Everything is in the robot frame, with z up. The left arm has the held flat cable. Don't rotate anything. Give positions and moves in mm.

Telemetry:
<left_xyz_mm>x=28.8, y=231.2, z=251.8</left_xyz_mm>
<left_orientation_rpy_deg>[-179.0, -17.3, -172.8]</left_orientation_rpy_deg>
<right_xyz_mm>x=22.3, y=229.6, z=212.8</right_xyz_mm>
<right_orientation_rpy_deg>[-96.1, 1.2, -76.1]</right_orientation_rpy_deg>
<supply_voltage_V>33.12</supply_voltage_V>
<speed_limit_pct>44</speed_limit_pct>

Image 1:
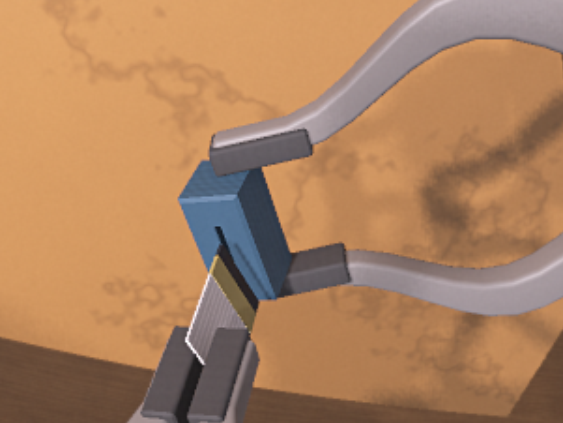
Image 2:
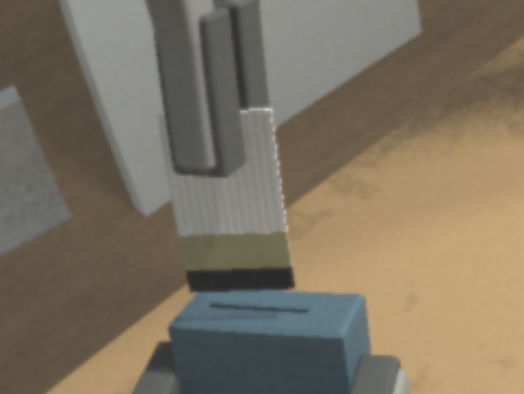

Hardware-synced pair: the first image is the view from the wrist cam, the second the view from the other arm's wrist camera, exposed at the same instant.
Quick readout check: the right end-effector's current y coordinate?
229.6
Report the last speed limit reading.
44%
